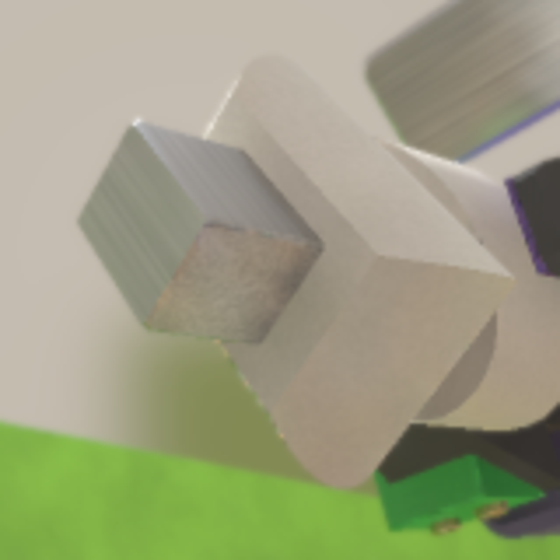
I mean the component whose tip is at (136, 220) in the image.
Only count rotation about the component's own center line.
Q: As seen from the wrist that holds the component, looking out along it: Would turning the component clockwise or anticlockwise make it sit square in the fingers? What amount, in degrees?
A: 27° anticlockwise
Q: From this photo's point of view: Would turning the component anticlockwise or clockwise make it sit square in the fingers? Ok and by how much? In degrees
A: 27° clockwise
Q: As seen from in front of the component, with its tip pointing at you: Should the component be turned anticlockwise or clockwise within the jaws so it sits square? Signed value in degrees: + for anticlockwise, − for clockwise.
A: -27
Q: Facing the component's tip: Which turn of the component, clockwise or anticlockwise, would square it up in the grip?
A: Clockwise
